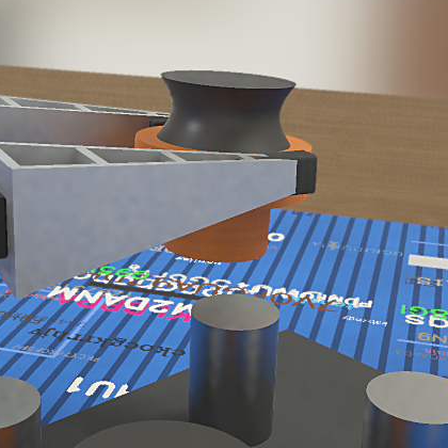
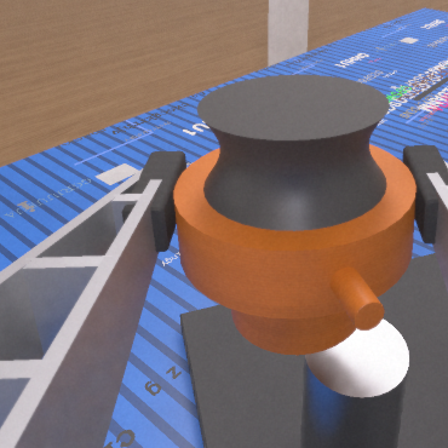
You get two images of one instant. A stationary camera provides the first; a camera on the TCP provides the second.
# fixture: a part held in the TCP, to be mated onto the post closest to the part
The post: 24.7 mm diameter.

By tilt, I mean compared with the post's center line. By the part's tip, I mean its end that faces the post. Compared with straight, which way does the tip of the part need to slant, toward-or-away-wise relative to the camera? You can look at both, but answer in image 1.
Away from the camera
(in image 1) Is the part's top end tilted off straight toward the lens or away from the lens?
Away from the lens, 4 degrees.
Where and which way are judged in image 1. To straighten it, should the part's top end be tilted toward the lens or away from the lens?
Toward the lens, 4 degrees.
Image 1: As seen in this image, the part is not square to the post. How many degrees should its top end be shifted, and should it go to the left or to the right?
2 degrees, to the left
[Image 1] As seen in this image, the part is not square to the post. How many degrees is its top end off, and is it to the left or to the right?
2 degrees, to the right
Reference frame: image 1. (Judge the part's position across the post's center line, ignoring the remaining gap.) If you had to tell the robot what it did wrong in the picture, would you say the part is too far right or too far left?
I'd say it's too far left.
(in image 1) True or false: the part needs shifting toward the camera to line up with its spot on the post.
True
